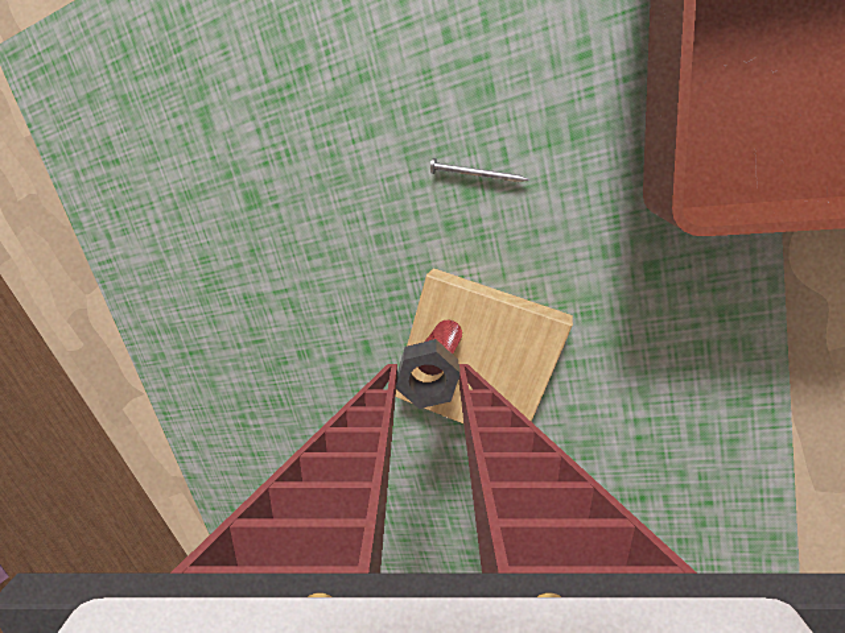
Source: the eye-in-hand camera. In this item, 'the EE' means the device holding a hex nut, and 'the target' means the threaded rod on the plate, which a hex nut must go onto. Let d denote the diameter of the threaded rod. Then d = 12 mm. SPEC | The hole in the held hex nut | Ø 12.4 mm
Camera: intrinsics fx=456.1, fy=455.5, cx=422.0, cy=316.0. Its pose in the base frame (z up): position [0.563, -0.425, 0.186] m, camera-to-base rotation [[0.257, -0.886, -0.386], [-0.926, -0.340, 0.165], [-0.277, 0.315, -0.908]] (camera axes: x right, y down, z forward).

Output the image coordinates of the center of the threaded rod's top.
x=430, y=361

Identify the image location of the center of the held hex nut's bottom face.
x=427, y=366

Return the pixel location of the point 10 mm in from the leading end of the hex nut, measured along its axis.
x=427, y=380

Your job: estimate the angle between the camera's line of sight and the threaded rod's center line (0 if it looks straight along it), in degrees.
28.7

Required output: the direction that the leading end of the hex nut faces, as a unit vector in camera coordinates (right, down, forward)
[0.00, -0.37, 0.93]

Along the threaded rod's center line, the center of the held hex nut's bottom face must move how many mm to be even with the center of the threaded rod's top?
4.2 mm

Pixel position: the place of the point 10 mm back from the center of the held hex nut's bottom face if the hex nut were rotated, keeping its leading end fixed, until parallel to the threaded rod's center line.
x=419, y=379

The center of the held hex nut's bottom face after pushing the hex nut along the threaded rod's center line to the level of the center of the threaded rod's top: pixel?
x=430, y=361

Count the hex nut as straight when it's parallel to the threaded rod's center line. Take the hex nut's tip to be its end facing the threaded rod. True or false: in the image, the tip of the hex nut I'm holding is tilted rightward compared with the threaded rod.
False

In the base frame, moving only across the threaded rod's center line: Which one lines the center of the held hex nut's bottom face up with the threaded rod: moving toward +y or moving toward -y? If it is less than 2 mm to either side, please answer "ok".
ok

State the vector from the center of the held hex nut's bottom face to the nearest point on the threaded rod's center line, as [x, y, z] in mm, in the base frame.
[0.0, 0.2, 0.0]

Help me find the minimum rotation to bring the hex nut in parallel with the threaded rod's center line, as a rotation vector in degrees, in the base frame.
[-16, -2, 0]

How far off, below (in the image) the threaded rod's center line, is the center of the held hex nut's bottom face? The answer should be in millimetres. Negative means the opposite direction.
+0.1

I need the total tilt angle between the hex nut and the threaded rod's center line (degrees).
16.3
